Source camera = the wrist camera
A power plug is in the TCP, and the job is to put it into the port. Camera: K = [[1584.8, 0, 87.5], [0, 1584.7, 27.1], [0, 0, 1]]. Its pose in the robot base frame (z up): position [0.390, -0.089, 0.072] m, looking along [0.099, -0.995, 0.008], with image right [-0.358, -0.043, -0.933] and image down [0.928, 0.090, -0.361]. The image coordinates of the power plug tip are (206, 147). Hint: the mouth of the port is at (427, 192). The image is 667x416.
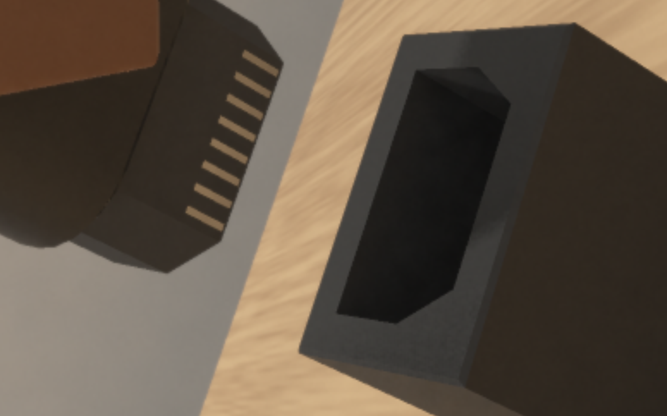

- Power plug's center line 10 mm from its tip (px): (104, 92)
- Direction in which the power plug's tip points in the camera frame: [0.75, 0.43, 0.51]
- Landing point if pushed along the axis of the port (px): (343, 218)
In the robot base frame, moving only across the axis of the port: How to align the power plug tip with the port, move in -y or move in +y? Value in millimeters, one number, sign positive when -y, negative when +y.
-6.1
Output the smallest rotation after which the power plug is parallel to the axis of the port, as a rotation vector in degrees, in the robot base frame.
[5, 2, 0]
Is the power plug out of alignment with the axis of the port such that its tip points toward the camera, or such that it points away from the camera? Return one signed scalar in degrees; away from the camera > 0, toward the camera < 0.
6
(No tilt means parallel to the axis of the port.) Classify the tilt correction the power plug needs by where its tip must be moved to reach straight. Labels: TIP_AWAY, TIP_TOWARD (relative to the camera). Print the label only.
TIP_TOWARD
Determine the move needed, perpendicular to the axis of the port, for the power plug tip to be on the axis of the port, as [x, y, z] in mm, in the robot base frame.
[-5.0, 6.1, -3.7]
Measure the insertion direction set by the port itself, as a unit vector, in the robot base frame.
[0.15, -0.42, -0.90]
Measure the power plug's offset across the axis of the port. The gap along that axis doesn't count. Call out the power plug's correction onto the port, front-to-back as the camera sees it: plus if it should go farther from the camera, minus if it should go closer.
-7.4 mm
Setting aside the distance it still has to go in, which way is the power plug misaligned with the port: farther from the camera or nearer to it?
Farther
